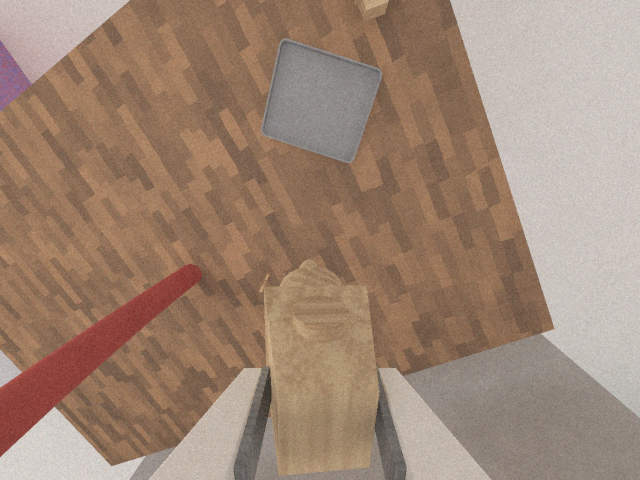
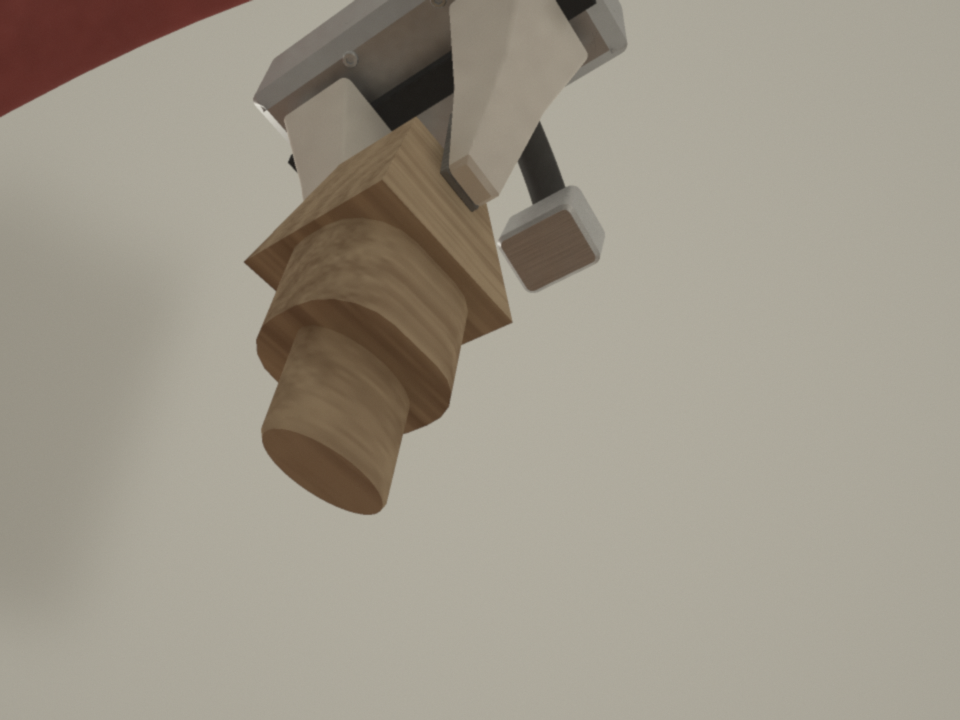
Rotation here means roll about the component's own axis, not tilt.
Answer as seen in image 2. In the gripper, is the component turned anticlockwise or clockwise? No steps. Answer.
Anticlockwise
